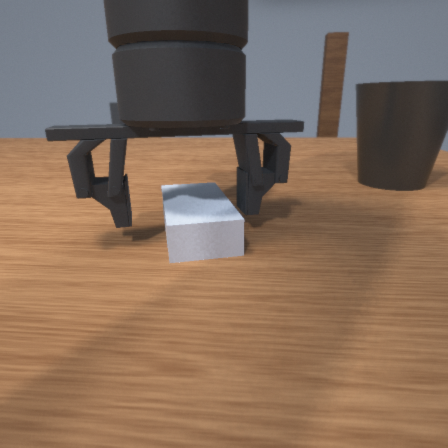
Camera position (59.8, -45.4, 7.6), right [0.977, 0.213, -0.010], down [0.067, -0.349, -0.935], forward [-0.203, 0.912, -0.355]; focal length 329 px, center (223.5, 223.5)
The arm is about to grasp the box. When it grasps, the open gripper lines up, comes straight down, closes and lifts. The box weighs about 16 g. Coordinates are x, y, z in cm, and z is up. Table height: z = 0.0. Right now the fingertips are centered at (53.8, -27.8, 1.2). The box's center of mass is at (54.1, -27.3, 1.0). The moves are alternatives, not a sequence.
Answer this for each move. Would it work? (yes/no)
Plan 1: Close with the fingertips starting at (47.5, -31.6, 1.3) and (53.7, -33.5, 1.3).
no
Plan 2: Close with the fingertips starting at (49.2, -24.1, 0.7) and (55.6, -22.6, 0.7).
yes
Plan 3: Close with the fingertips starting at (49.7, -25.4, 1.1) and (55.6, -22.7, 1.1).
yes
